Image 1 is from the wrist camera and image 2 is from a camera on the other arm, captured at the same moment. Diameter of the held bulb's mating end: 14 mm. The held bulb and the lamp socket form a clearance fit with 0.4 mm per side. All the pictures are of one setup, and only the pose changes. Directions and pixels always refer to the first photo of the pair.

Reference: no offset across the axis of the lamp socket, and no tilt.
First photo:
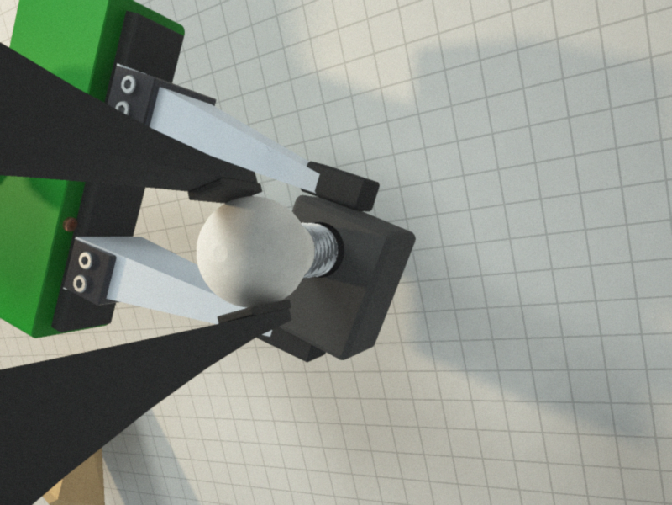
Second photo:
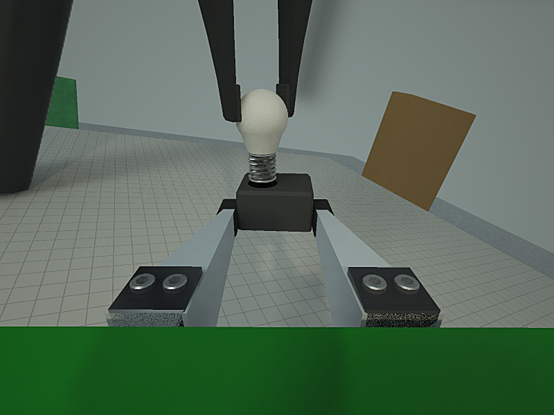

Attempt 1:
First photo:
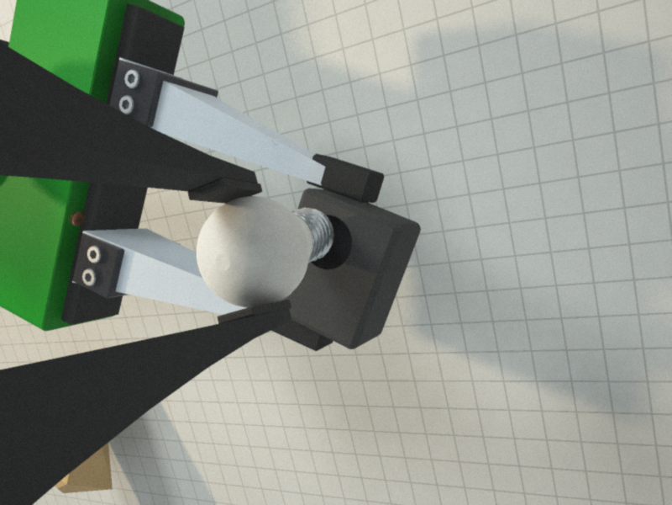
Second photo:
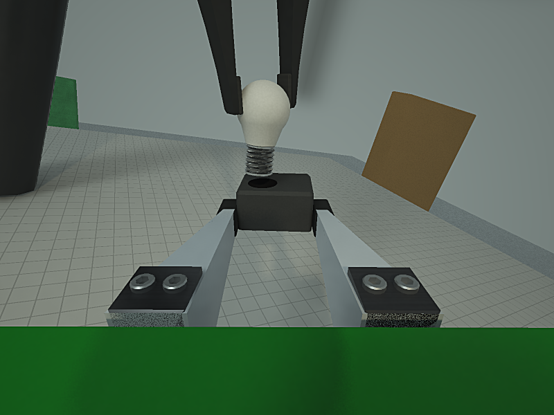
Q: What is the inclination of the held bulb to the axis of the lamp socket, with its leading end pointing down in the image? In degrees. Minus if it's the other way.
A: -6

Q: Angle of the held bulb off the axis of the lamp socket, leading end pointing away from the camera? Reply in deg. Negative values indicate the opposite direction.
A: 1

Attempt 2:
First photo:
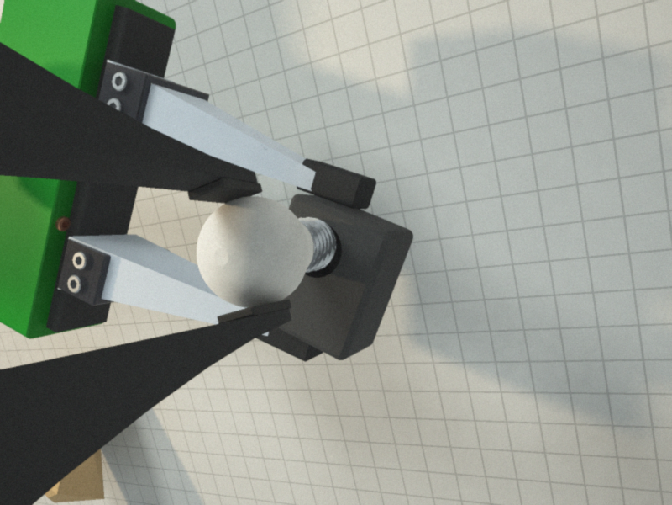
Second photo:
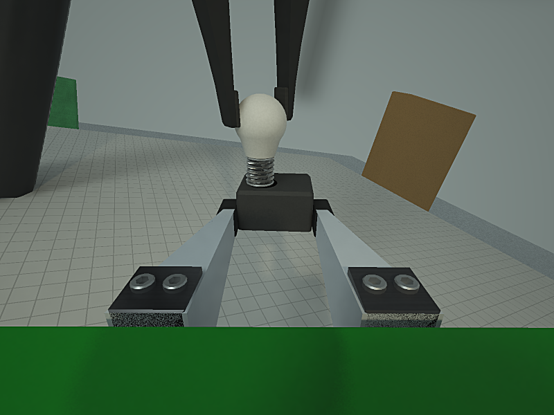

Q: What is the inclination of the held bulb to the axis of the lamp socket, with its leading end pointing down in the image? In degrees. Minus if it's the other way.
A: -2

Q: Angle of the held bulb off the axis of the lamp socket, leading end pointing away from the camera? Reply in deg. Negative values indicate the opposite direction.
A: 0

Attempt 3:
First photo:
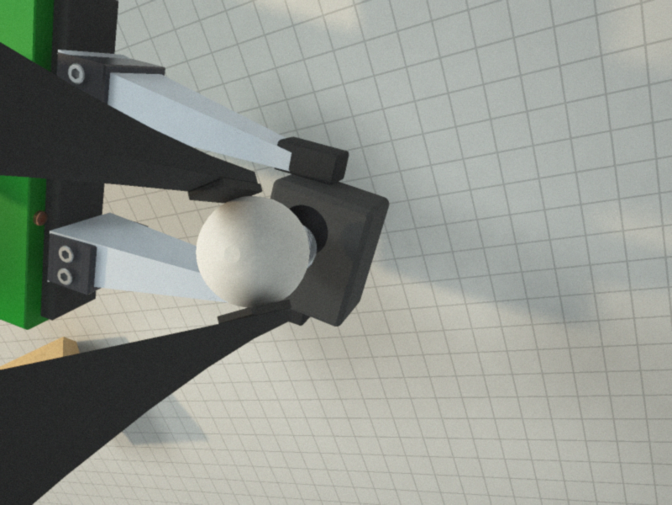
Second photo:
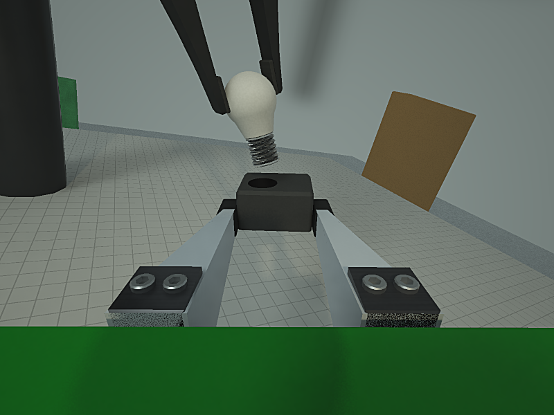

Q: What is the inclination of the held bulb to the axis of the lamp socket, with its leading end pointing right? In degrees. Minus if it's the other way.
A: -5

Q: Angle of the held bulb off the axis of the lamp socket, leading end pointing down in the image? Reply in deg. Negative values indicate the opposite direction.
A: 13
